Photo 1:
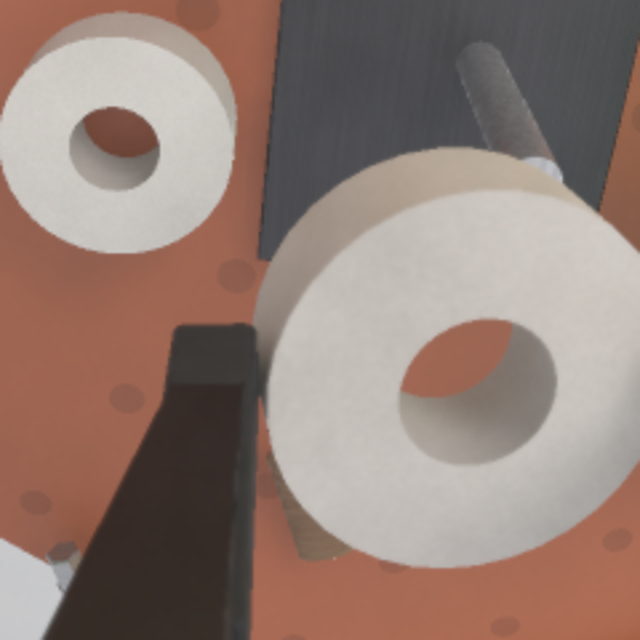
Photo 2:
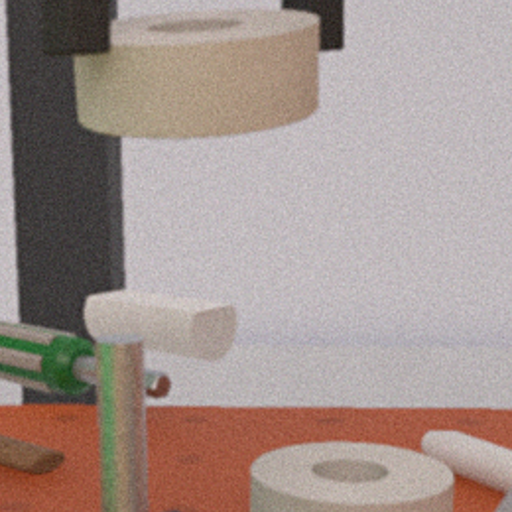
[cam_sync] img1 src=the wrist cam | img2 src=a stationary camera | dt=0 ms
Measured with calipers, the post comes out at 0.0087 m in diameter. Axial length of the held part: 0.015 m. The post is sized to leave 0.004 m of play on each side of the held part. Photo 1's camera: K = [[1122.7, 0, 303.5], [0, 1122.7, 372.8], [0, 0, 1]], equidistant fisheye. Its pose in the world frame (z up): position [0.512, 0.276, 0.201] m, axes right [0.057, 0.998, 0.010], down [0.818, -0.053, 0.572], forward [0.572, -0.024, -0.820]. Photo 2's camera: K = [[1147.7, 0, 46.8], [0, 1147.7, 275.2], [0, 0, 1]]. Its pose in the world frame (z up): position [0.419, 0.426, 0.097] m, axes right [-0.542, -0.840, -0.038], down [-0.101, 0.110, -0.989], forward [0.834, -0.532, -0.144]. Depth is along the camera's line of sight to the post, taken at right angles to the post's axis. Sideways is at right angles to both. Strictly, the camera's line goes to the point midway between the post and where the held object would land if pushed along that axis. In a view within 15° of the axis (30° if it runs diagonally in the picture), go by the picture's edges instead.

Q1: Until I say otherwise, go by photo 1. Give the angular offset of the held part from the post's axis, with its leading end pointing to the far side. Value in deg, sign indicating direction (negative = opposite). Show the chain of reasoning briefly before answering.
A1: Leading end at [441, 332]
10 mm back along its center line: [465, 371]
If it were straight, that would be at [452, 383]
The difference has a component of 6.8 px to the near side
At about 7.69 px/mm, that's 6.8 / 7.69 = 0.9 mm
Its tail end leans asin(0.9 / 10) = 5° that way, so its leading end points to the far side
Answer: 5

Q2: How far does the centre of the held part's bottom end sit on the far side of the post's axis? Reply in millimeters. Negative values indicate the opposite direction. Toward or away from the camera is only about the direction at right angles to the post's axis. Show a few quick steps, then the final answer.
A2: Photo 1: leading end at [441, 332], post at [533, 184]
Photo 2: leading end at [197, 111], post at [119, 338]
Let g be the gap along the axis, d the offset away from photo 1's camera, and s the offset to the right in photo 1
s ≈ -17.0 mm
In photo 1 it looks 11.1 mm out along the axis: 0.47 g + 0.88 d + 0.1 s = 11.1
In photo 2 it looks 40.7 mm out along the axis: 0.98 g + 0.12 d - 0.16 s = 40.7
Solving: g = 39.6 mm, d = -6.6 mm
Answer: -6.6

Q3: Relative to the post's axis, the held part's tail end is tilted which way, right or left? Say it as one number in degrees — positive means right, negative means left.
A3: 10
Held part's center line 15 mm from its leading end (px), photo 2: [194, 28]
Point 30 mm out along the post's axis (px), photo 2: [114, 170]
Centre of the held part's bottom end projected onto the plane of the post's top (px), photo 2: [201, 326]
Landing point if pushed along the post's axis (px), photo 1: [409, 182]

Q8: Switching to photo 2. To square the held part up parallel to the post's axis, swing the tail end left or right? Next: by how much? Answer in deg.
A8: Right, 1°
